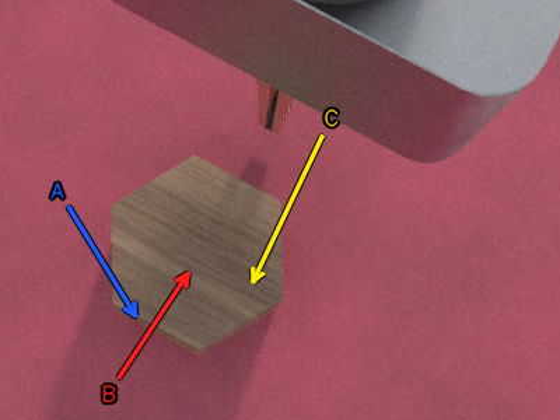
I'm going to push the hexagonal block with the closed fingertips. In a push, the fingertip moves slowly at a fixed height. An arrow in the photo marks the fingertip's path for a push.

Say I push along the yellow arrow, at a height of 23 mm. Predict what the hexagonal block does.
It slides, and turns clockwise by about 30° (seen from above).
